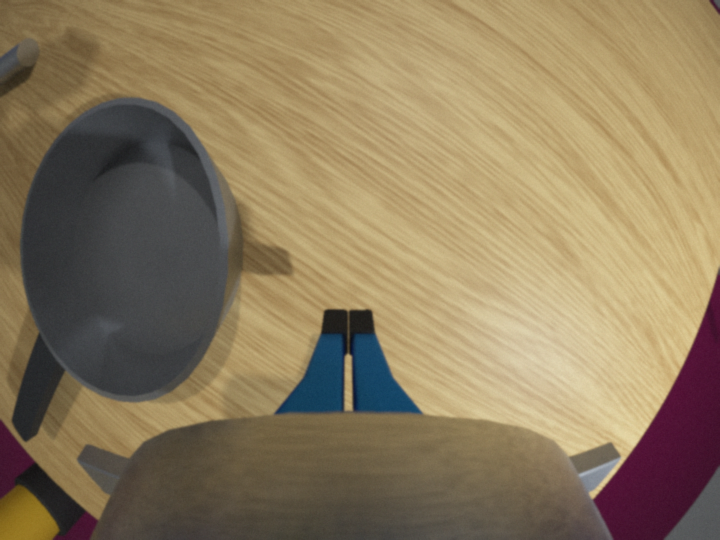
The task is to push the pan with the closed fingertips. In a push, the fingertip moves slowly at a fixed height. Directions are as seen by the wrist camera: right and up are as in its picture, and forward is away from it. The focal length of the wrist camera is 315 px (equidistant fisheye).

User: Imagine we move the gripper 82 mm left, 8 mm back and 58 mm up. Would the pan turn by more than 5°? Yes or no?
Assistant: Yes

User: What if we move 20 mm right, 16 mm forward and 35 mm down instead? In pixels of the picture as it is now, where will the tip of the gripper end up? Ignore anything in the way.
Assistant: [394, 391]

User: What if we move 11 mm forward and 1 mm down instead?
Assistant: [349, 319]

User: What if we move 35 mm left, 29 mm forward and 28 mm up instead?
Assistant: [277, 251]

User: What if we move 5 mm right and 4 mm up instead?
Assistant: [362, 310]

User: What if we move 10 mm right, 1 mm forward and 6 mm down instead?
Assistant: [374, 336]
